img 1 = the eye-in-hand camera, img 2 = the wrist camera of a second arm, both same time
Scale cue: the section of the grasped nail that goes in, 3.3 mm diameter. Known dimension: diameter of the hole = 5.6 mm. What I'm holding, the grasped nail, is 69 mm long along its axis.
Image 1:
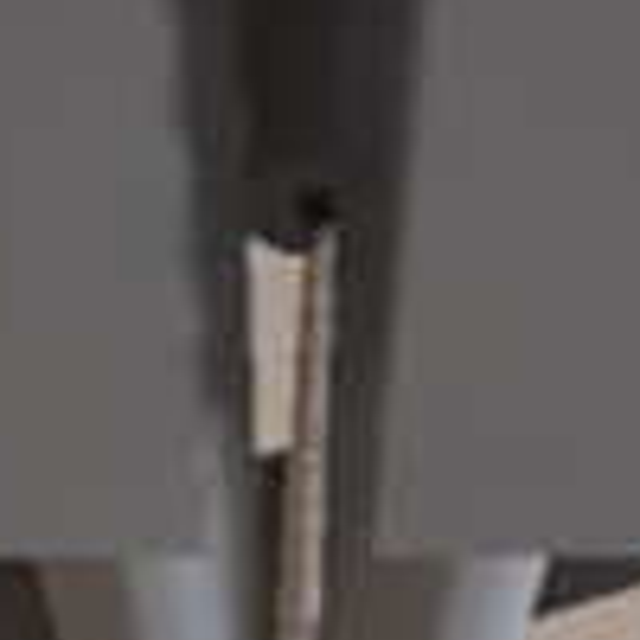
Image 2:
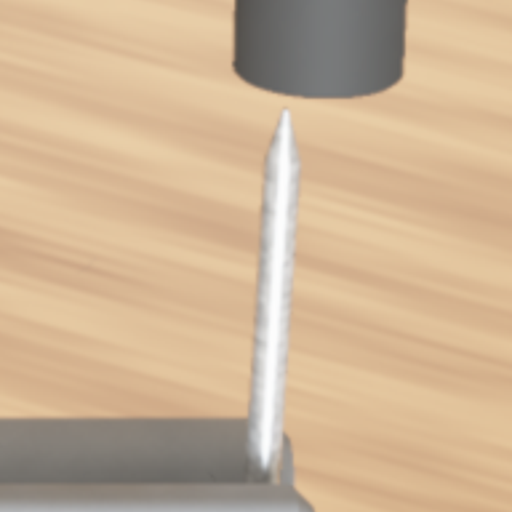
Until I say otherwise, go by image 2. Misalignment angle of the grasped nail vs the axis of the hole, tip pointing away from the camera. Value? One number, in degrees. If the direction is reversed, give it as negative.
-3
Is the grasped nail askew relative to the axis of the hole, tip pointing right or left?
Right
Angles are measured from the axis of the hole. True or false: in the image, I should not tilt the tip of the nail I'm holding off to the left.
False
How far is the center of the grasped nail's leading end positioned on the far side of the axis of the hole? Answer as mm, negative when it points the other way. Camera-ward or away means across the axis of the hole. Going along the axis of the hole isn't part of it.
-0.7
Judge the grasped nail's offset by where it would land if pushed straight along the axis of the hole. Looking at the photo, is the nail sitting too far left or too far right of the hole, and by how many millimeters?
Too far left, 2.5 mm
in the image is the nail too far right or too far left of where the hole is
too far left
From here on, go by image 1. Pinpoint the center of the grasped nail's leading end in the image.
(325, 225)
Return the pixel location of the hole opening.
(321, 210)
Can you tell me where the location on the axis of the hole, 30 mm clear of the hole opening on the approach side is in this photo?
(322, 551)
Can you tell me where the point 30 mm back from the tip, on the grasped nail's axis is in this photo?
(302, 570)
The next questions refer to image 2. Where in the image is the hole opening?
(317, 73)
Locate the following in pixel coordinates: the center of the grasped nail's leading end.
(285, 109)
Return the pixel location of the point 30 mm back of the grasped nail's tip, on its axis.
(266, 410)
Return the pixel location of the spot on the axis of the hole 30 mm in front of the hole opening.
(305, 387)
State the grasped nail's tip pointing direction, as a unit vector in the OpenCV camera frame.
[-0.02, -0.94, -0.34]
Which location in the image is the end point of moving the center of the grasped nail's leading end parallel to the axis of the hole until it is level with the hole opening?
(287, 75)
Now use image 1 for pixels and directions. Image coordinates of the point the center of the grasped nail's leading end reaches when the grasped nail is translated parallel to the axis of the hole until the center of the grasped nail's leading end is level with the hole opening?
(324, 191)
